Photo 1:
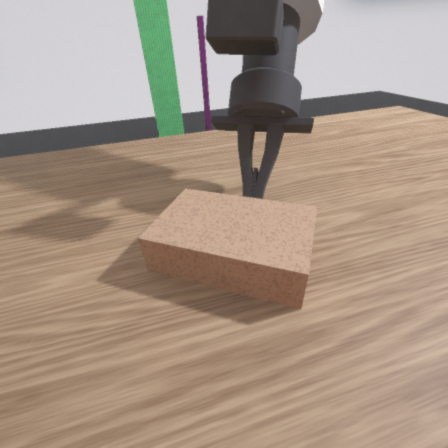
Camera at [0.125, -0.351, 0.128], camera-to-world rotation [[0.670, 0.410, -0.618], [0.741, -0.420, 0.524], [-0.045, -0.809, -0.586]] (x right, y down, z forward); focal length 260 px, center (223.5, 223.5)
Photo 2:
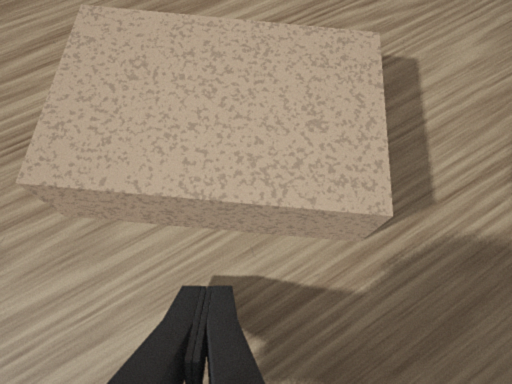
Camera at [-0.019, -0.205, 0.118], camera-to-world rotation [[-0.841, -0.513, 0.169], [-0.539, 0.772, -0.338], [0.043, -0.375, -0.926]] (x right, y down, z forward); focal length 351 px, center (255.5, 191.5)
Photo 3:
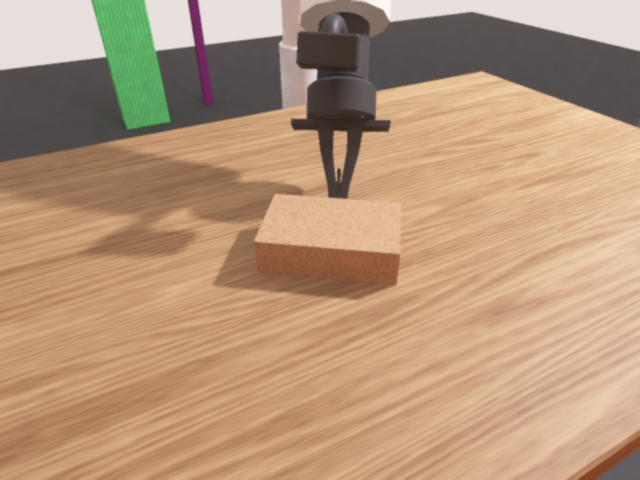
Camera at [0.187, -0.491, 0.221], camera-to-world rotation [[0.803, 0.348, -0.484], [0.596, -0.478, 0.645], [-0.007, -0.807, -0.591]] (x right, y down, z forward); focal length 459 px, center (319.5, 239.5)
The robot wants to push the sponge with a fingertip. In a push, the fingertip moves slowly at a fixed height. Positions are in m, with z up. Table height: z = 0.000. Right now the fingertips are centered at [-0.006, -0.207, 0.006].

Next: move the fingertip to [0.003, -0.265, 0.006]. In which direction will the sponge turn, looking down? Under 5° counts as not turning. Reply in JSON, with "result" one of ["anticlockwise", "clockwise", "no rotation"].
{"result": "anticlockwise"}

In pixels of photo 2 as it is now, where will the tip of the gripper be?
[280, 149]

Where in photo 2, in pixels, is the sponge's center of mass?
[221, 124]

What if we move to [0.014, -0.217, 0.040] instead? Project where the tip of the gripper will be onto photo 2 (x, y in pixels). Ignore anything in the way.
[150, 203]

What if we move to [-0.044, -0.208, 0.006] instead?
[318, 373]

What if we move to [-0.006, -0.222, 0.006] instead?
[235, 259]
